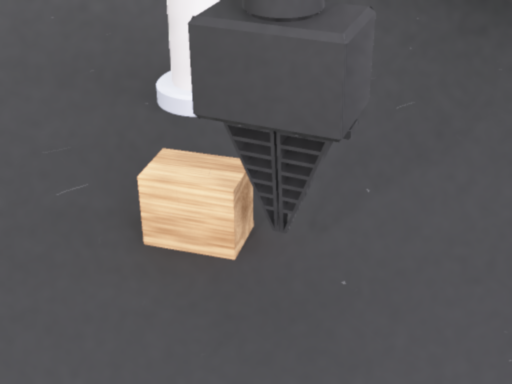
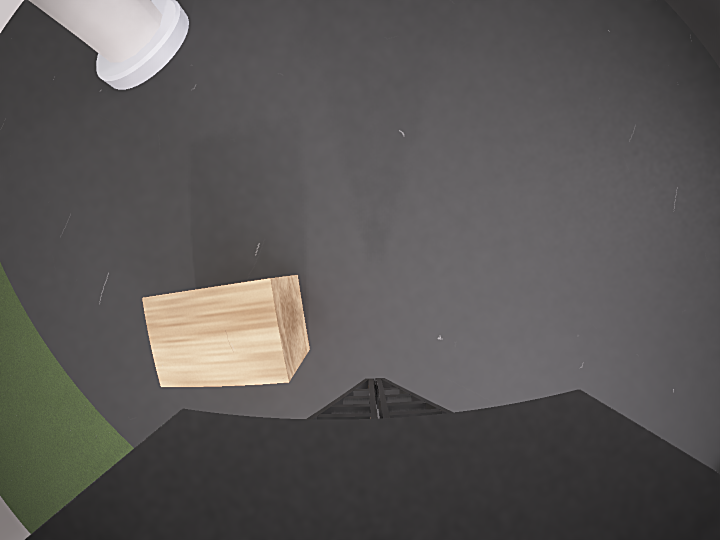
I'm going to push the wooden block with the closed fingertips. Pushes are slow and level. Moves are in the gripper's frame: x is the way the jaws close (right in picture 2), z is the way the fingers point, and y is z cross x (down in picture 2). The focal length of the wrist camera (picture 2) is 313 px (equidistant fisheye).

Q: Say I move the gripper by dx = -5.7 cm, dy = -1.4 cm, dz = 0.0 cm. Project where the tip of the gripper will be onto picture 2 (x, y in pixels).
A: (254, 356)

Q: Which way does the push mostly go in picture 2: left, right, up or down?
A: left

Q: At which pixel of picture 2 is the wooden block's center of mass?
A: (231, 327)

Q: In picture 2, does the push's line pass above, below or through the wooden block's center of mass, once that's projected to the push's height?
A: Below it

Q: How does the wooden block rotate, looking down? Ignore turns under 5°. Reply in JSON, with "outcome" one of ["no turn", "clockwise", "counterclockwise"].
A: {"outcome": "clockwise"}

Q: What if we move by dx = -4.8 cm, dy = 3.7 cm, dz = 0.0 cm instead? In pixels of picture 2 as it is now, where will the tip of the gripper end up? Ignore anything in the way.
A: (283, 447)

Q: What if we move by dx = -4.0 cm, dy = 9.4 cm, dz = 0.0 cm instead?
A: (309, 521)

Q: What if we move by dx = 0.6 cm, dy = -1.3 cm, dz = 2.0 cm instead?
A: (383, 345)

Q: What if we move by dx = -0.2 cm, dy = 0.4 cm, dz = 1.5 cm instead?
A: (370, 379)

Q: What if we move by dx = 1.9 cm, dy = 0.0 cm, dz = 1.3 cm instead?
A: (411, 372)

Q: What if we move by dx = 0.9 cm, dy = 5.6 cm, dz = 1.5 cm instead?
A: (392, 459)
